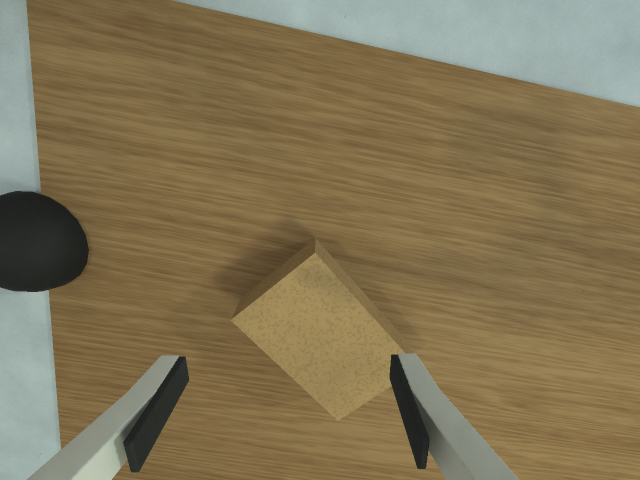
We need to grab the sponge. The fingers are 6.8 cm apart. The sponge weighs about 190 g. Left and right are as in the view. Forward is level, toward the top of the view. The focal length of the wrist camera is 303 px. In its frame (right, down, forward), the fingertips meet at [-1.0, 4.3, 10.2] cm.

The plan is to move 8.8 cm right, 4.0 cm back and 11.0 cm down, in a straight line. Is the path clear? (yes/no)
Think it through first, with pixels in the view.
Path of the gripper's tip: [289, 366] to [425, 306]
Height above the table: 11.5 cm to 0.5 cm
After 11.4 cm, a finger hits the sponge at [353, 320].
Answer: no

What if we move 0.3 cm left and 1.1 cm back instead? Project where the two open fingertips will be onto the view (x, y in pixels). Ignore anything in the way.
[184, 393] and [380, 391]

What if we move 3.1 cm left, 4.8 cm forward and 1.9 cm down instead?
[101, 216] and [297, 215]

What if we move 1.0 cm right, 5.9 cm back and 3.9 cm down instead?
[252, 409] and [383, 408]
